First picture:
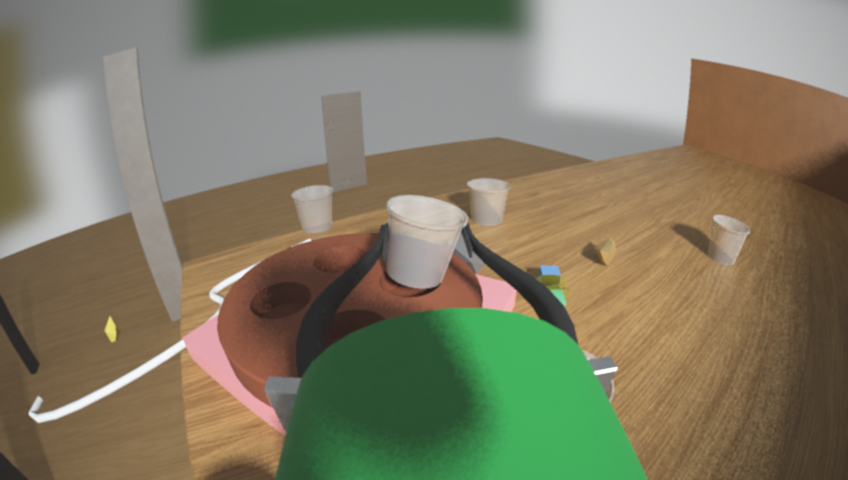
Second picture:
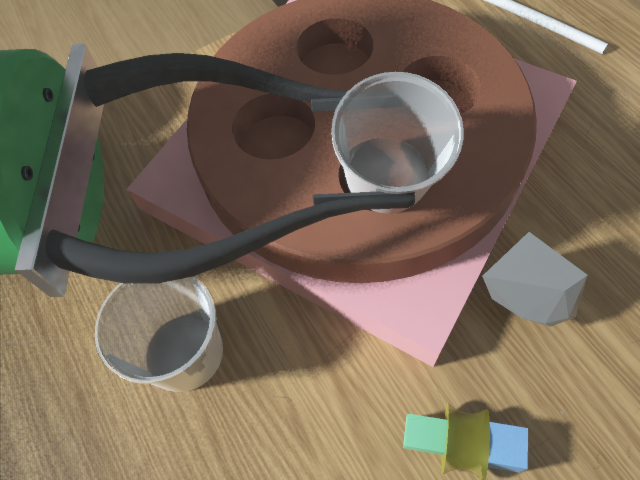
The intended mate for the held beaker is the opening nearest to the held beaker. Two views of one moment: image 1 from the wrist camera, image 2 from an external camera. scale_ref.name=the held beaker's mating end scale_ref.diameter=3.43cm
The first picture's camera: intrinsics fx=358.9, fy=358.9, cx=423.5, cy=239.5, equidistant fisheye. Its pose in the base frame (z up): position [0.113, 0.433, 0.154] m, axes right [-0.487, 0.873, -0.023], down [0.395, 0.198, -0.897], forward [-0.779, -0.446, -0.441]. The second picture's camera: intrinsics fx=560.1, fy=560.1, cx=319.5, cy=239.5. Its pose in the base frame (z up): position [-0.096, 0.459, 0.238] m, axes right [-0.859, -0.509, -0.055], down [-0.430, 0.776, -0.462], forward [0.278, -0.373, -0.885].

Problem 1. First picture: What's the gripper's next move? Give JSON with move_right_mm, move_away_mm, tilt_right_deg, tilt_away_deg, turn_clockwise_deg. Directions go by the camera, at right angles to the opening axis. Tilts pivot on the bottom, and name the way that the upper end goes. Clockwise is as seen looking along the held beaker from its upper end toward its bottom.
{"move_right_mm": -2.8, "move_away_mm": -1.5, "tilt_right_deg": -12, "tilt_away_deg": -1, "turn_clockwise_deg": 0}
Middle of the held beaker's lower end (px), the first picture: (414, 272)
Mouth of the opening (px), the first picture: (410, 279)
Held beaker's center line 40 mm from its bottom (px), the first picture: (427, 210)
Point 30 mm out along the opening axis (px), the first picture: (408, 234)
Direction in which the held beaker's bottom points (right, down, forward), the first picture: [-0.19, 0.89, 0.41]
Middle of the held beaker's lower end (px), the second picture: (387, 174)
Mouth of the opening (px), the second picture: (383, 174)
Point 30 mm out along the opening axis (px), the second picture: (386, 128)
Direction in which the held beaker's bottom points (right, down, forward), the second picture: [0.03, 0.26, 0.96]
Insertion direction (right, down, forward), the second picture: [0.05, 0.46, 0.89]
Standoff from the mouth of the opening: 3.8 mm
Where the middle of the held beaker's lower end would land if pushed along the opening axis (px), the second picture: (387, 179)
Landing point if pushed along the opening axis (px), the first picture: (414, 277)
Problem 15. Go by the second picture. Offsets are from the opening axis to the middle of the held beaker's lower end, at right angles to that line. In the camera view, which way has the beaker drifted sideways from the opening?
To the right
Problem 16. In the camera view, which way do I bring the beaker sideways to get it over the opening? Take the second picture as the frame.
To the left
